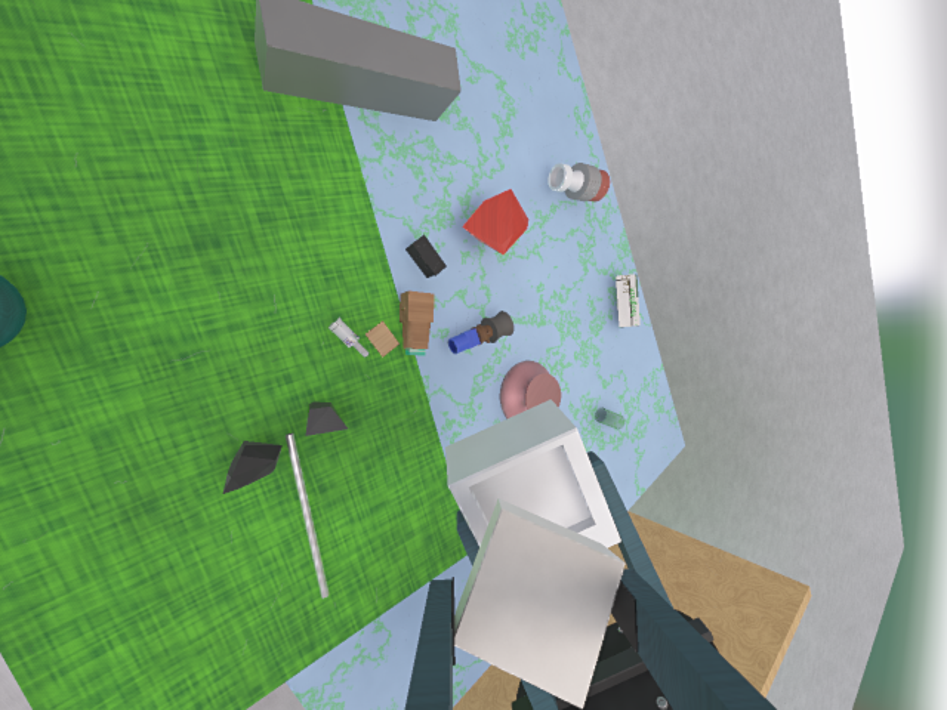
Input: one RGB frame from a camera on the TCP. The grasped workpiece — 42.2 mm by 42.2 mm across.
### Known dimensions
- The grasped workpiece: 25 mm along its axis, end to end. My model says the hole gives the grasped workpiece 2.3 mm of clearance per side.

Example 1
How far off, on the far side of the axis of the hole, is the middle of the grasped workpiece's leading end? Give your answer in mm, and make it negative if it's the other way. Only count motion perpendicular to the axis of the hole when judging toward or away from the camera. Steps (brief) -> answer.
Leading end at (529, 576), hole at (534, 506)
Gap along the axis ≈ 34.4 mm
Pushed straight in, it lands at (511, 517)
Its miss has a component of 1.8 px away from the camera
Scale that way ≈ 1.86 px/mm
Offset = 1.8 / 1.86 = 1.0 mm
=> 1.0

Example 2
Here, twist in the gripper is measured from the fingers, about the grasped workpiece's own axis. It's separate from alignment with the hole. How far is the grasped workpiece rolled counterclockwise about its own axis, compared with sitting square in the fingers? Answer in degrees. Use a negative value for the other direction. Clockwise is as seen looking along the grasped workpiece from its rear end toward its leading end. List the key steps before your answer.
Across its leading end, its midline runs from (479, 552) to (582, 600)
Square in the fingers, that would run from (474, 578) to (584, 574)
So it's rolled about 25° clockwise
=> -25

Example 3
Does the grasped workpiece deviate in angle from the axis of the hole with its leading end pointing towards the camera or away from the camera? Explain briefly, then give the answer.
If it were straight, the grasped workpiece would be seen about 45° from end-on
It's seen about 18° from end-on
Its rear end leans 45 - 18 = 27° towards the camera, so its leading end points away from the camera
=> Away
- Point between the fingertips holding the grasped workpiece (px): (532, 594)
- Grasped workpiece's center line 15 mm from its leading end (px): (535, 591)
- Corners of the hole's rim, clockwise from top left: (468, 487), (562, 444), (595, 524), (507, 564)
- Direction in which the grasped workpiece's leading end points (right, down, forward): [0.02, 0.23, 0.97]
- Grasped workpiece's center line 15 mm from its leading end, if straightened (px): (540, 611)
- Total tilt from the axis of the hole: 27°
